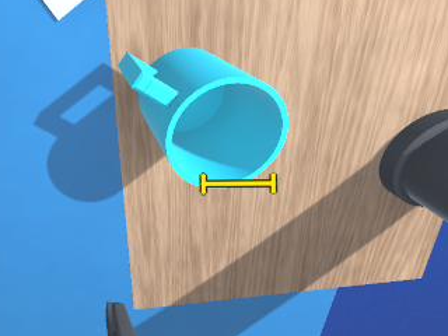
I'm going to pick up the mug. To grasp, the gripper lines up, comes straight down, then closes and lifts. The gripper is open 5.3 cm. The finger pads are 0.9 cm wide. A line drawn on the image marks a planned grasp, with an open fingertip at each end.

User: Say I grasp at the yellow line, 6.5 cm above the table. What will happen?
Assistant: The fingers miss it, and close on air.
